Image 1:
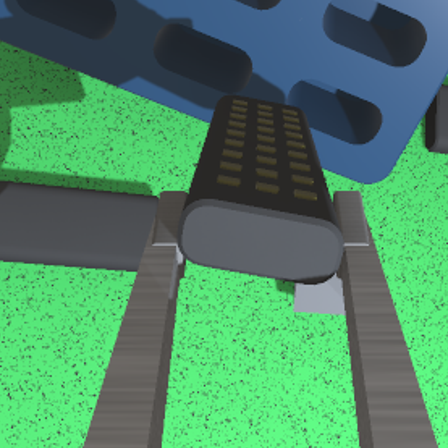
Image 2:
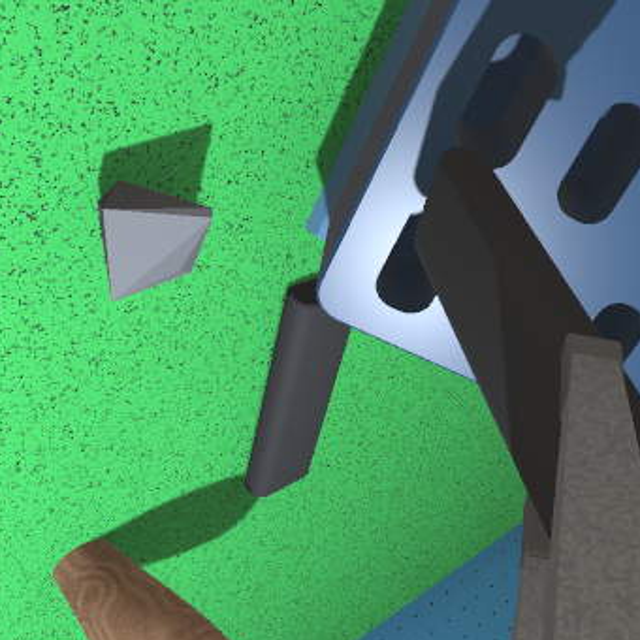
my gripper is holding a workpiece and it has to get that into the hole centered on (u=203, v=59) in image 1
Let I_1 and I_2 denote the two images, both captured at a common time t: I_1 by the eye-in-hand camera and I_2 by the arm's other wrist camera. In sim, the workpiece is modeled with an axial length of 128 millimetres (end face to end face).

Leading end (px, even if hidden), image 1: (260, 119)
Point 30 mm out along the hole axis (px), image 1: (188, 89)
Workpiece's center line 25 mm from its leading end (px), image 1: (260, 134)
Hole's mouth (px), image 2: (506, 104)
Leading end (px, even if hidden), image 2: (449, 203)
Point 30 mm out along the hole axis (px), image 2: (517, 134)
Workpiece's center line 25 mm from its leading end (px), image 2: (473, 248)
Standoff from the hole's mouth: 20.6 mm
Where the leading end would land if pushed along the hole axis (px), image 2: (446, 179)
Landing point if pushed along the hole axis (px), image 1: (265, 97)
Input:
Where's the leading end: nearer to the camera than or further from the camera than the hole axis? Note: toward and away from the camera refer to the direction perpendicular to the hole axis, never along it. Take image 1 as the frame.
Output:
Further
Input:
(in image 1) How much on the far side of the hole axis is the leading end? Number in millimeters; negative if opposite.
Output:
6.1
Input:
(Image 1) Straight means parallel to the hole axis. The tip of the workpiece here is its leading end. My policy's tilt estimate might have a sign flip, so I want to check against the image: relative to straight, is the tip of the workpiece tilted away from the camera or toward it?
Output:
The tip is tilted away from the camera.
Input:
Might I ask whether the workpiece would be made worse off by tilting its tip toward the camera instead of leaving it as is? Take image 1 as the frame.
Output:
No
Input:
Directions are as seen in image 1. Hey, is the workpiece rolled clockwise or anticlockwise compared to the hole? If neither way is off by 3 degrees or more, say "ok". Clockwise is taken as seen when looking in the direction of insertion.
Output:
Anticlockwise
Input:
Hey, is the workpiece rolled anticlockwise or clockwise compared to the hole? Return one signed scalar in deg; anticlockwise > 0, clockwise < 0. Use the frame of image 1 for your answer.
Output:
11
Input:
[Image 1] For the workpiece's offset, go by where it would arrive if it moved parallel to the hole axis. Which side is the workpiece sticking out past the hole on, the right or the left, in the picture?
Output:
right
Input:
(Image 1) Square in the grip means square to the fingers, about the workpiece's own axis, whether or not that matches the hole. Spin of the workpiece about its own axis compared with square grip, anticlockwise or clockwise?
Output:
Clockwise
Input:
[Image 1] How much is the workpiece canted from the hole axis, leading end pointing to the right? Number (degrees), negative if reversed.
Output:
-1
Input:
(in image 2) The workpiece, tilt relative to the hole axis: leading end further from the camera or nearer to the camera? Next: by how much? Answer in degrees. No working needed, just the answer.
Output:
10 degrees nearer
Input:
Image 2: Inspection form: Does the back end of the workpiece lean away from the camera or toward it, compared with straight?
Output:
The back end leans 10° away from the camera.
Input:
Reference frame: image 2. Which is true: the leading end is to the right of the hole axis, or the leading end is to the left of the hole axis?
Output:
Left
